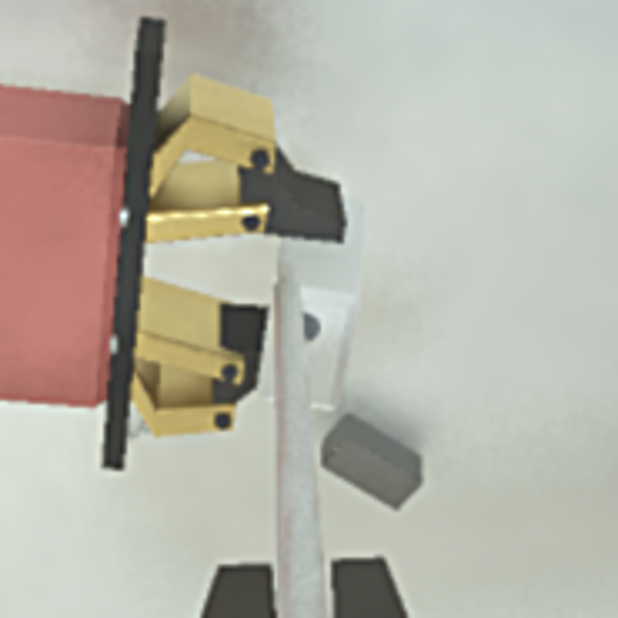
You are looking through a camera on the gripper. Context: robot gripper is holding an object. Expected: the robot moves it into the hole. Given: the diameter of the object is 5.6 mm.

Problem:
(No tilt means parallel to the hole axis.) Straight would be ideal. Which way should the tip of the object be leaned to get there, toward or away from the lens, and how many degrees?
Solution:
Toward the lens, 14°
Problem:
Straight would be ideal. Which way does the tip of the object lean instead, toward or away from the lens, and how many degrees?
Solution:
Away from the lens, 14°
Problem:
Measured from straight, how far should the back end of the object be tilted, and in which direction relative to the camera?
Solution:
14°, away from the camera
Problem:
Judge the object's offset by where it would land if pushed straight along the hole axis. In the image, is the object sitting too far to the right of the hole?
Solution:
No
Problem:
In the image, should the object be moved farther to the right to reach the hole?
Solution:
Yes
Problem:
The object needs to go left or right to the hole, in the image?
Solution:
Right
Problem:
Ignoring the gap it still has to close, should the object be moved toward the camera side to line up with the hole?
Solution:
No
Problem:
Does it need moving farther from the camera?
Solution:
Yes.
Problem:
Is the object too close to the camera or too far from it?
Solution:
Too close
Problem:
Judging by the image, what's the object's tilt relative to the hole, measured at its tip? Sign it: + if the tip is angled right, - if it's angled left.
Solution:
-3°
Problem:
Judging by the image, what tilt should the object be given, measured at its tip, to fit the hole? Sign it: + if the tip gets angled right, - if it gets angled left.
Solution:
3°
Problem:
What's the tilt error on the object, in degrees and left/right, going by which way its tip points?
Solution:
3° left
